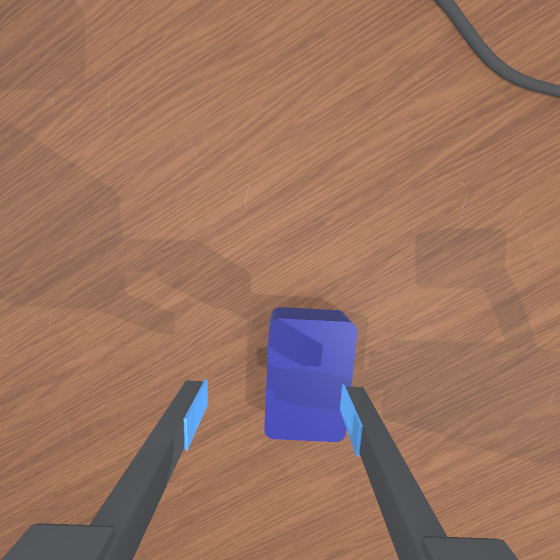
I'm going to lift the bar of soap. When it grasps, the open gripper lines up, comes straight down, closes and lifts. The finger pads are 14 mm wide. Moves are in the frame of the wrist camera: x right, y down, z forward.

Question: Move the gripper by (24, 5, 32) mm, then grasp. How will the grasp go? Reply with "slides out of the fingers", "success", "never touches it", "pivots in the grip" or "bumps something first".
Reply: success

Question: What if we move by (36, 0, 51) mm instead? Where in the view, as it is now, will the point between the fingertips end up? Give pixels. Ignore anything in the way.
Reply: (325, 361)

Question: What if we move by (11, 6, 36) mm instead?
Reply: (292, 377)
